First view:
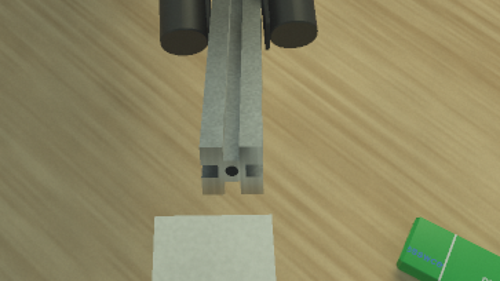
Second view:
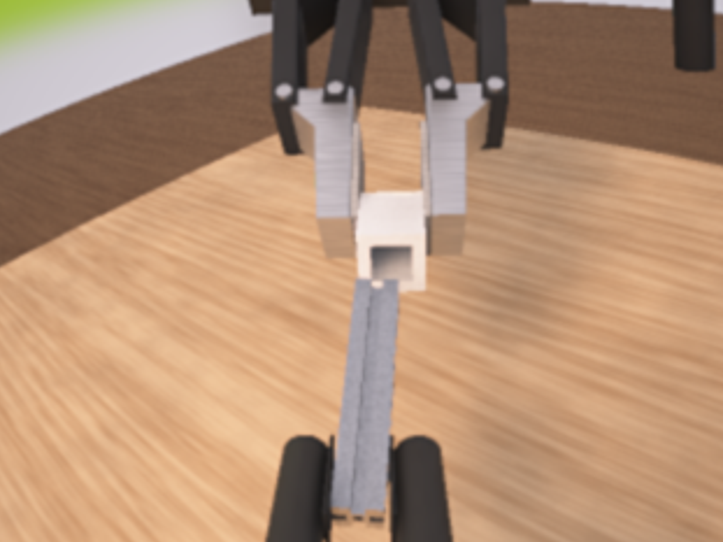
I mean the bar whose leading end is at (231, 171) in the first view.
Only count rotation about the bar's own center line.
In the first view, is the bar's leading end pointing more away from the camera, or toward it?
toward
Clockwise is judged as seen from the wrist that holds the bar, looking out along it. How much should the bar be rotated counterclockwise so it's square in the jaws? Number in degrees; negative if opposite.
-1
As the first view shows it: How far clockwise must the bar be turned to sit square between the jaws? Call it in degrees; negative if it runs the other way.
-1
